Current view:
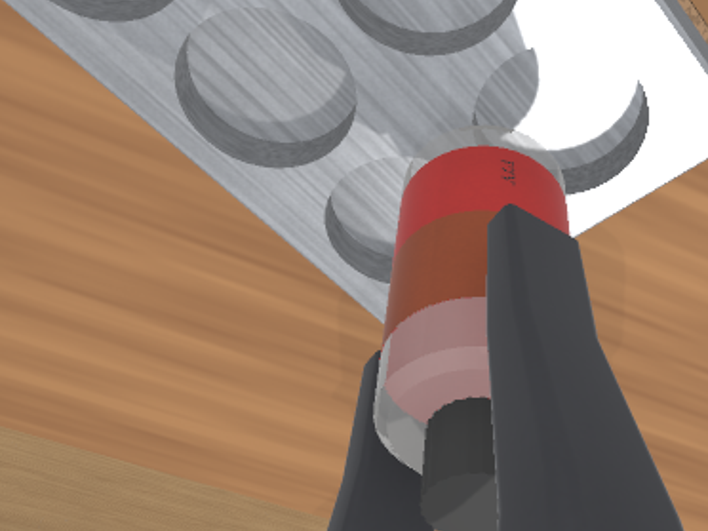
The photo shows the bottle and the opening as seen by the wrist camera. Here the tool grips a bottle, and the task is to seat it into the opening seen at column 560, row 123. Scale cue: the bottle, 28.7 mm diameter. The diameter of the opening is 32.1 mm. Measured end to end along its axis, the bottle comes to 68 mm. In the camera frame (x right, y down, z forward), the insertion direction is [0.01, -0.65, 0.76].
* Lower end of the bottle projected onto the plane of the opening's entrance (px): (484, 156)
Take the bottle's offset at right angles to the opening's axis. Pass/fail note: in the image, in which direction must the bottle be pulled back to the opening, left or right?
Right
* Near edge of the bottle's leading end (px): (479, 129)
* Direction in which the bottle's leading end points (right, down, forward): [0.01, -0.66, 0.75]
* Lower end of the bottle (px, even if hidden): (484, 188)
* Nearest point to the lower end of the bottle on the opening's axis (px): (563, 154)
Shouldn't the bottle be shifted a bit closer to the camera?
Yes
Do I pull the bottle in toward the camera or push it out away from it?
Pull it in toward the camera, 6.2 mm.
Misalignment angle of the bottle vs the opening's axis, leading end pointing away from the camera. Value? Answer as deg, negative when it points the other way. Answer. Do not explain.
-1
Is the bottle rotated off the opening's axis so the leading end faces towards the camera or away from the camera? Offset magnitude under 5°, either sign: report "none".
none
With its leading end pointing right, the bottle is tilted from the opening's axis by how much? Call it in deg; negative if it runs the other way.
0
